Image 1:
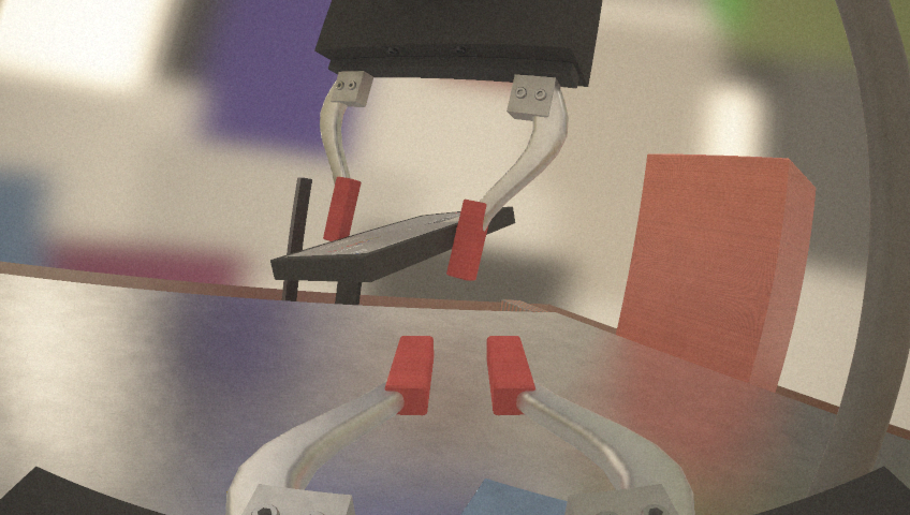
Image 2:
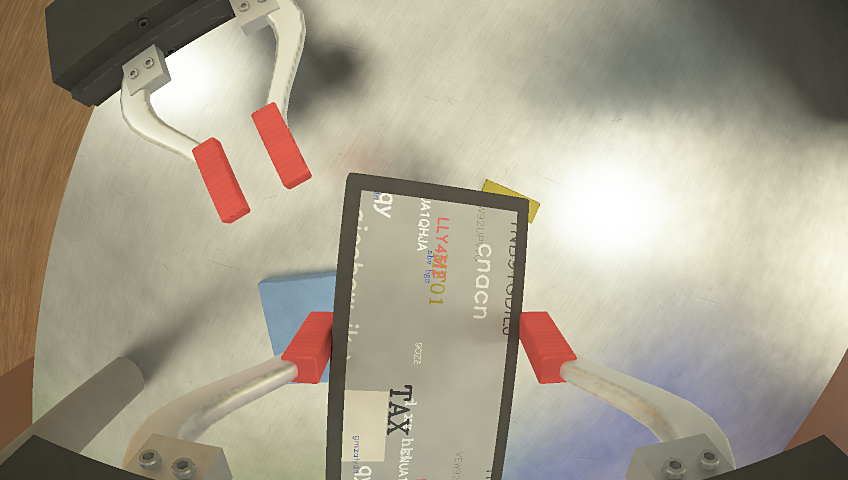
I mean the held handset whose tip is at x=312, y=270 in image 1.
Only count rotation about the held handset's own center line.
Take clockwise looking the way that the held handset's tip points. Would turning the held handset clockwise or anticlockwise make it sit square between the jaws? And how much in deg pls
Anticlockwise, 16°
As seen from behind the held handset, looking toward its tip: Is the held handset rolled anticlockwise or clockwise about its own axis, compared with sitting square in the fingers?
Clockwise
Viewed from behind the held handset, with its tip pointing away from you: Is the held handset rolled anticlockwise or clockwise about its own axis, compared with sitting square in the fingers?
Clockwise
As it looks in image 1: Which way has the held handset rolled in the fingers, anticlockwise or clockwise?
Anticlockwise
